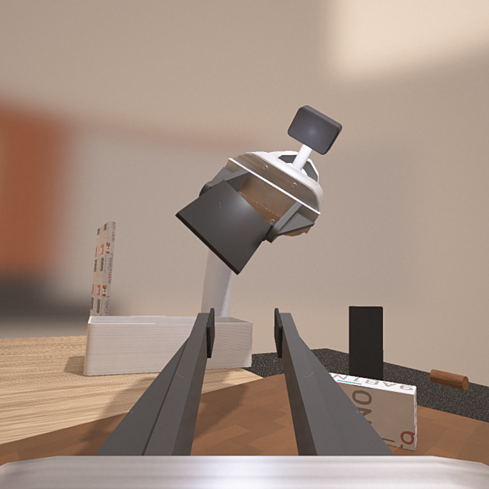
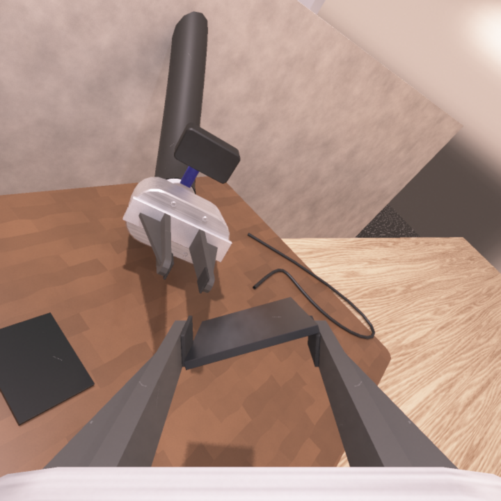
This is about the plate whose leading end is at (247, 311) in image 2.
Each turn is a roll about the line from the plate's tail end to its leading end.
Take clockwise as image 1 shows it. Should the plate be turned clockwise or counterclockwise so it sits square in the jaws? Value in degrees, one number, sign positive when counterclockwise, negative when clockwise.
15
